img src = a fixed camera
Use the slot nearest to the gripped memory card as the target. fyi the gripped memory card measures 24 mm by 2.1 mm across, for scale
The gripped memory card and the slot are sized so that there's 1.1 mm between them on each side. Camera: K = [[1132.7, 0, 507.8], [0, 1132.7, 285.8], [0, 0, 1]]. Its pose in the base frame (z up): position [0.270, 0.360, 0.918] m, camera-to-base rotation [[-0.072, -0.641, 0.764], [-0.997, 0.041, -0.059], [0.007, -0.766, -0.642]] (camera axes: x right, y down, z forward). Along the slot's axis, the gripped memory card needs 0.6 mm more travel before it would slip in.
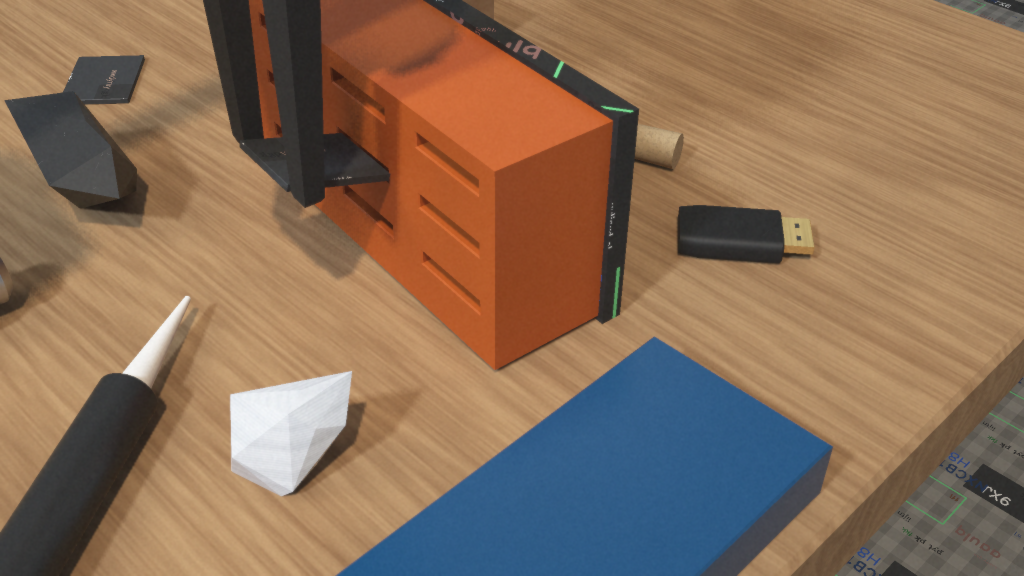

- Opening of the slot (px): [362, 154]
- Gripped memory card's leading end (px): [365, 156]
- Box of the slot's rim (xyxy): [336, 127, 388, 182]
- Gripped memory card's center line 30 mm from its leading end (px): [269, 164]
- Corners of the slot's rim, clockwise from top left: [336, 127], [387, 169], [388, 182], [338, 140]
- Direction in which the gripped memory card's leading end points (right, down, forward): [0.73, -0.15, 0.66]
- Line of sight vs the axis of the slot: 66°
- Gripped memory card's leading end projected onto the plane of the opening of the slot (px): [367, 155]
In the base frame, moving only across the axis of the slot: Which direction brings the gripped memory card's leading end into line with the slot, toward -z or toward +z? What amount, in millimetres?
-z, 1.0 mm
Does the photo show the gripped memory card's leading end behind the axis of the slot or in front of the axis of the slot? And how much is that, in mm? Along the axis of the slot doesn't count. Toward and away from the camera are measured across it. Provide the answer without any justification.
In front, 2.7 mm
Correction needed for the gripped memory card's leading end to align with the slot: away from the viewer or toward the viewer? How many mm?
Away, 2.7 mm
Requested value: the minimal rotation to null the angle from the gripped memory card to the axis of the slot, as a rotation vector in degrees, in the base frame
[-15, -10, -2]
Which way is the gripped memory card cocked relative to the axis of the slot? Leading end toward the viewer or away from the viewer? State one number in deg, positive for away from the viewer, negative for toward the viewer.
12
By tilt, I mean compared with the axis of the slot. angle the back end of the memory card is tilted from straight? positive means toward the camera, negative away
+12°
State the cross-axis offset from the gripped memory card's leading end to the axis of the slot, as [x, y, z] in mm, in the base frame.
[2.2, 1.5, -1.0]
